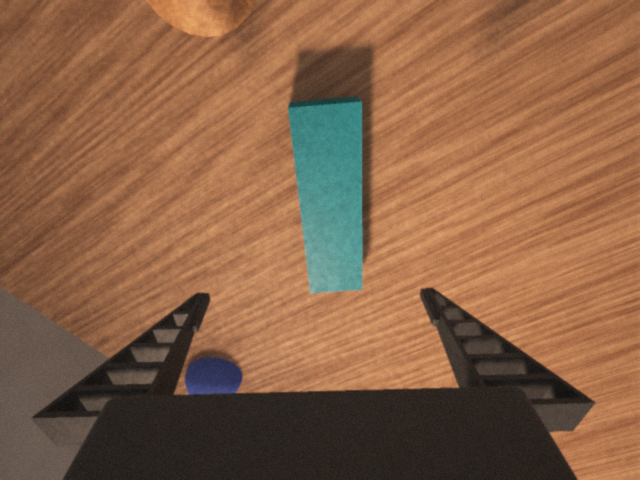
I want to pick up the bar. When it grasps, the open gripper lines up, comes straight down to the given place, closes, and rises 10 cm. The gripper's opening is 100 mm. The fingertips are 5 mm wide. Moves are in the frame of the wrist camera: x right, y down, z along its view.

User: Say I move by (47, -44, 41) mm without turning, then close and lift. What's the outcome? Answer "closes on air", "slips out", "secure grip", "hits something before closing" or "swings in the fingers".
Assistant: hits something before closing
